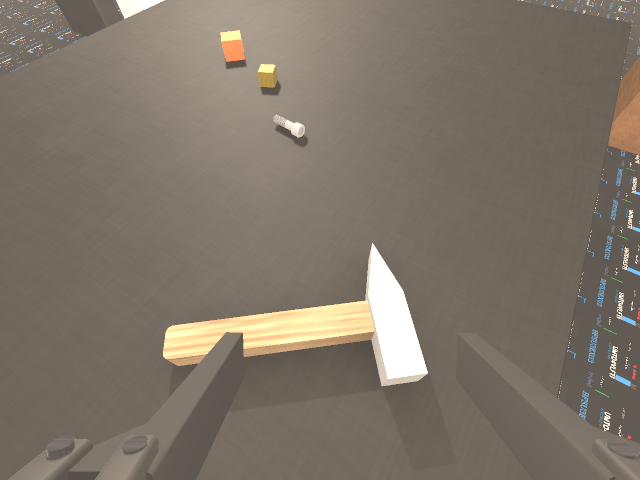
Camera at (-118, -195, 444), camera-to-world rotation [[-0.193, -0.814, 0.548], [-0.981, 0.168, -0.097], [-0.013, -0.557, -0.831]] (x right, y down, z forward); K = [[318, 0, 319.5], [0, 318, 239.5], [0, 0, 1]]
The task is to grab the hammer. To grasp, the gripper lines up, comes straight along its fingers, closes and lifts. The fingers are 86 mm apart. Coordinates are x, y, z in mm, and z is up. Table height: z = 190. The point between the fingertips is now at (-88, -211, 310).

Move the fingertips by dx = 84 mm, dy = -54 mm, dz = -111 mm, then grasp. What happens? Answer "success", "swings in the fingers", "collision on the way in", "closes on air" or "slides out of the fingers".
success
